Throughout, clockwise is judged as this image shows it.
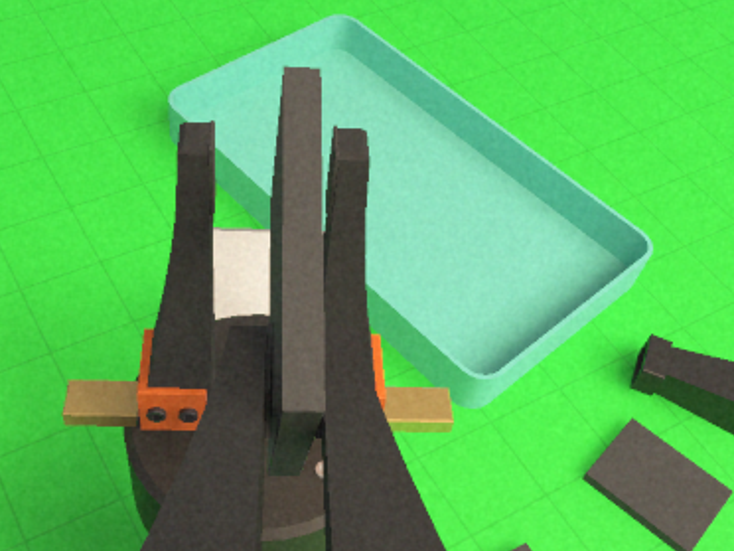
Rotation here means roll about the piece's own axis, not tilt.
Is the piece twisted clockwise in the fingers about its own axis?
yes
